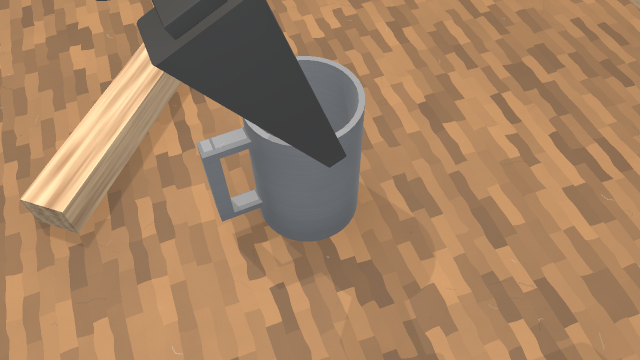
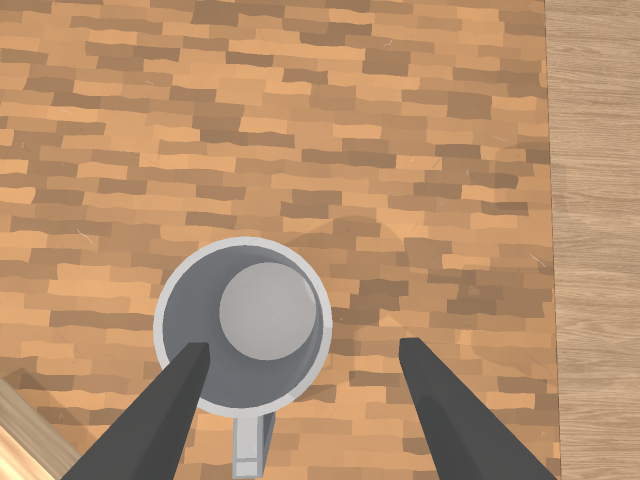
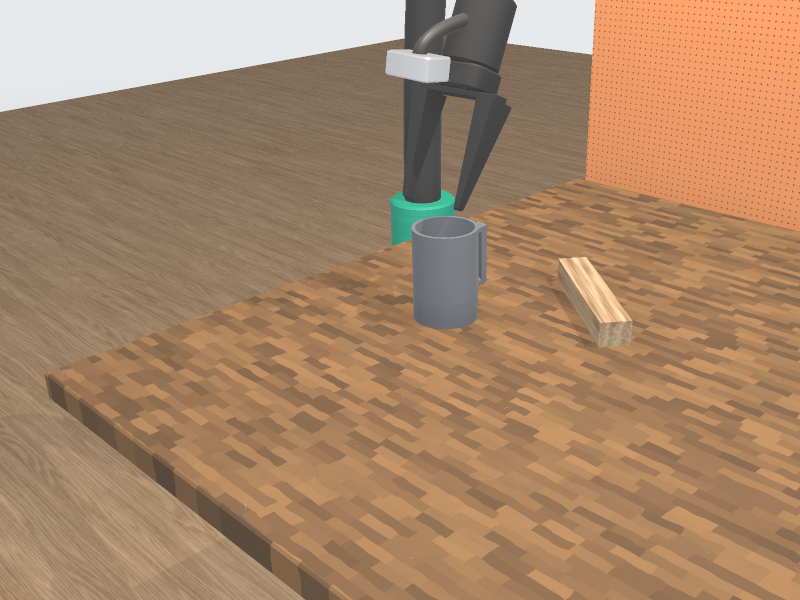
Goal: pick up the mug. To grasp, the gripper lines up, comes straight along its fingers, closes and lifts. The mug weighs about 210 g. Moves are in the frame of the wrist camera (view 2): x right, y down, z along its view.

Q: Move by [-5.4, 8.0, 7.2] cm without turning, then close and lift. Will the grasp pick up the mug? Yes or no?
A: No

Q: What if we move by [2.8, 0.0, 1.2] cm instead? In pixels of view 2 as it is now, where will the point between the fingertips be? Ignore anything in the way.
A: [381, 340]

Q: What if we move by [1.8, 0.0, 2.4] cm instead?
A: [351, 331]

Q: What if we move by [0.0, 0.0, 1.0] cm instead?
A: [306, 341]

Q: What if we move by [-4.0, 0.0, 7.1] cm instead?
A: [235, 310]

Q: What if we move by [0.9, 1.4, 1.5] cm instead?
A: [331, 376]

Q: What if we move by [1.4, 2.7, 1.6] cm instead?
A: [343, 406]

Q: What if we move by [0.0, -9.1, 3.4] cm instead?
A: [308, 113]
